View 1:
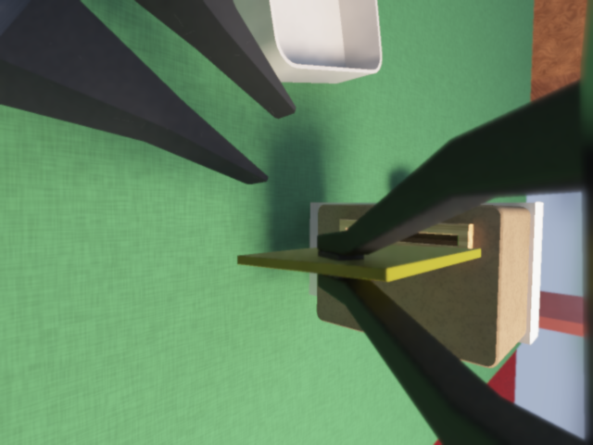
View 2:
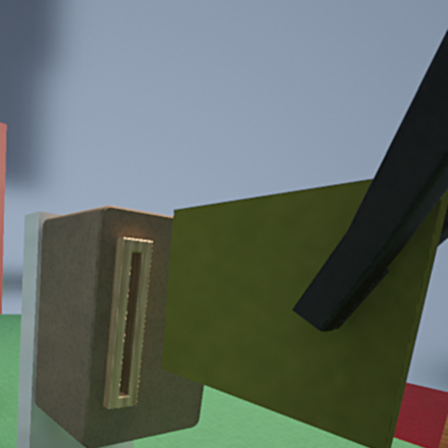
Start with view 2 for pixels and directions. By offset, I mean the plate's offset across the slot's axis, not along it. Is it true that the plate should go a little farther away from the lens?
No
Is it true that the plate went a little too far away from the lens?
Yes
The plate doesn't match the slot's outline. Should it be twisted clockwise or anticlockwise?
clockwise
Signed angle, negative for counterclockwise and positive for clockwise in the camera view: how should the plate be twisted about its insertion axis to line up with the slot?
2.5°
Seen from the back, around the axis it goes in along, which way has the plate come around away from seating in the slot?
Counterclockwise
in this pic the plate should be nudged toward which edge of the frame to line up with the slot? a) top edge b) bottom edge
b
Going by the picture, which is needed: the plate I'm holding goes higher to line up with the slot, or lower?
lower
